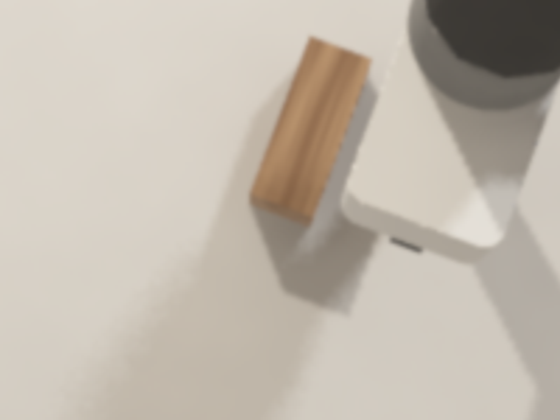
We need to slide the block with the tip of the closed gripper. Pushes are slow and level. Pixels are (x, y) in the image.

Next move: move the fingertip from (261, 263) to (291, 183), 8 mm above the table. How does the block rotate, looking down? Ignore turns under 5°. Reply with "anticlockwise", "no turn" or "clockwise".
no turn
